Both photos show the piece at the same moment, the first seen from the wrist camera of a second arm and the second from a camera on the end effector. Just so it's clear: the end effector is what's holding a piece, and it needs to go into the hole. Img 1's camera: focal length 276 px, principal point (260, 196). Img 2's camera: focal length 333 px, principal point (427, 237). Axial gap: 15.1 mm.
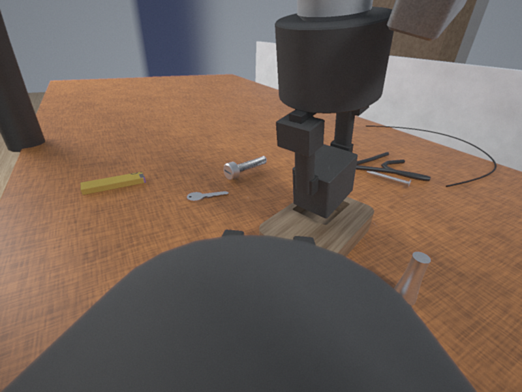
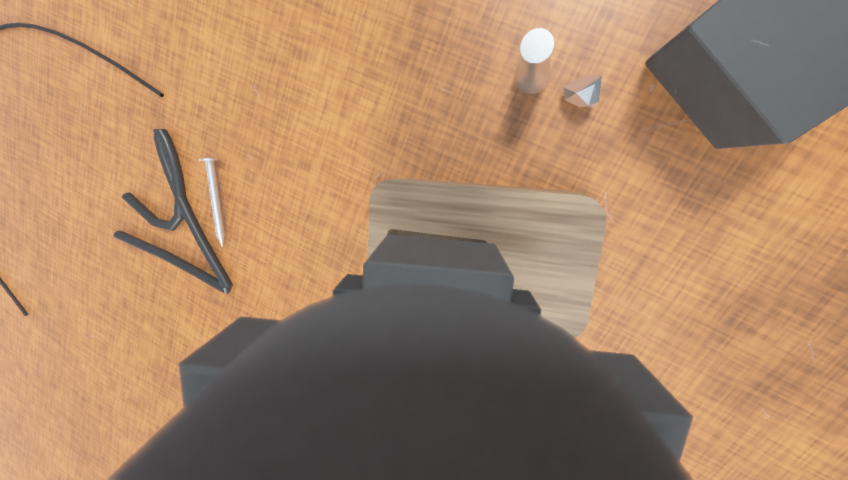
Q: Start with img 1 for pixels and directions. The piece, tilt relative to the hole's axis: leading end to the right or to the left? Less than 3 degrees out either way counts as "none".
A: Right
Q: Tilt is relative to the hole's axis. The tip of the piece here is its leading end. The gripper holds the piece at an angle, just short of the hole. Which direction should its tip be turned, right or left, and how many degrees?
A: Left, 5 degrees
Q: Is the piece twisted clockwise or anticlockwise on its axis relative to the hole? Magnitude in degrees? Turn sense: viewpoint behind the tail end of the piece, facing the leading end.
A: Clockwise, 1 degree
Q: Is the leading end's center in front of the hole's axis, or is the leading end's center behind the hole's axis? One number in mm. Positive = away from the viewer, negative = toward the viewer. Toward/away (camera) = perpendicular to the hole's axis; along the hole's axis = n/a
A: -6.1
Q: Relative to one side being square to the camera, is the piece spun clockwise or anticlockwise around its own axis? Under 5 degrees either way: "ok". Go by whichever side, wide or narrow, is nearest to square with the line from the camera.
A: Clockwise
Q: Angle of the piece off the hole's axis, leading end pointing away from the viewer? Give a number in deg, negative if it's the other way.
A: 11
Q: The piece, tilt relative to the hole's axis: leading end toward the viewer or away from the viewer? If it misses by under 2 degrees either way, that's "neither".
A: Away
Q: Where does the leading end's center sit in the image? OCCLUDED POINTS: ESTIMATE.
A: (323, 196)
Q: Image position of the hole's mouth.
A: (321, 206)
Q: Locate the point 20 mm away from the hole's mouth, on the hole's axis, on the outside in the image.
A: (324, 189)
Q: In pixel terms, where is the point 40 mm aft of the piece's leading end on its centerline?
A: (325, 163)
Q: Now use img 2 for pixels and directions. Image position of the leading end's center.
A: (437, 277)
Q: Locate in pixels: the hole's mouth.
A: (433, 271)
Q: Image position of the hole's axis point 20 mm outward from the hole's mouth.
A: (423, 284)
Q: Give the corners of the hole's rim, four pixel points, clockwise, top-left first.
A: (387, 228), (488, 240), (480, 314), (384, 297)
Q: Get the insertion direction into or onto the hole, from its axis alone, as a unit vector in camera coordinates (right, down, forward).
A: [0.26, -0.20, 0.94]
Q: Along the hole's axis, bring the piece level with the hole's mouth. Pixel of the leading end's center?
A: (444, 268)
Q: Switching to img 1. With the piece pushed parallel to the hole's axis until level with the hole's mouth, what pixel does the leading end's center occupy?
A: (321, 209)
